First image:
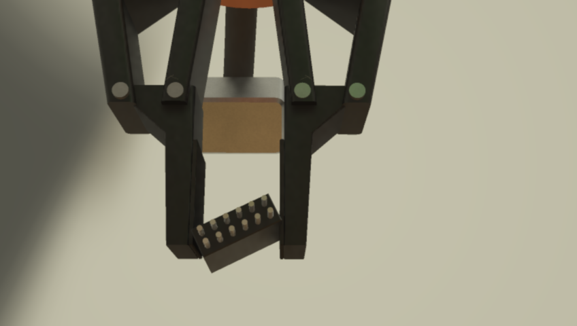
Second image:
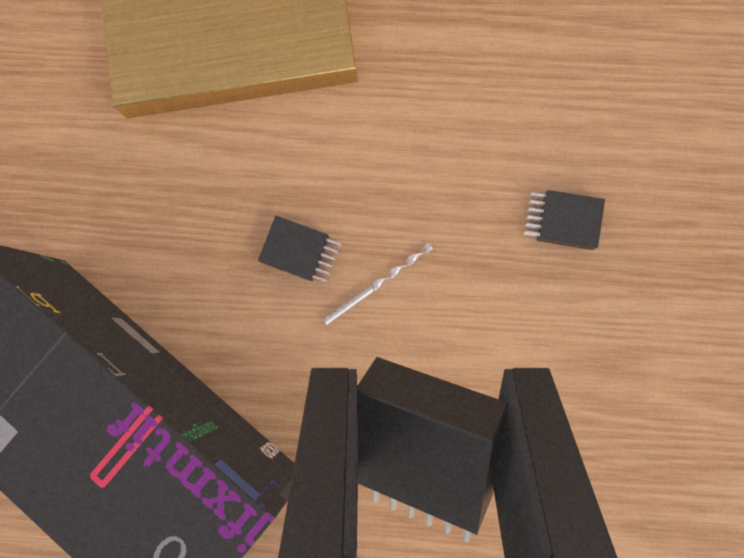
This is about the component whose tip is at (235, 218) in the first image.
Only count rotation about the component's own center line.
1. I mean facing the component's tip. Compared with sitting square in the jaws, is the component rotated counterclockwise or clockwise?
counterclockwise

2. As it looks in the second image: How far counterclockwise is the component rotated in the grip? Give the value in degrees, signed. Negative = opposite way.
-26

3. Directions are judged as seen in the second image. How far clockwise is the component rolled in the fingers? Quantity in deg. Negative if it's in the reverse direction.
26

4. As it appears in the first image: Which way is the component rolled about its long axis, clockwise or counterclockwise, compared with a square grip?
counterclockwise
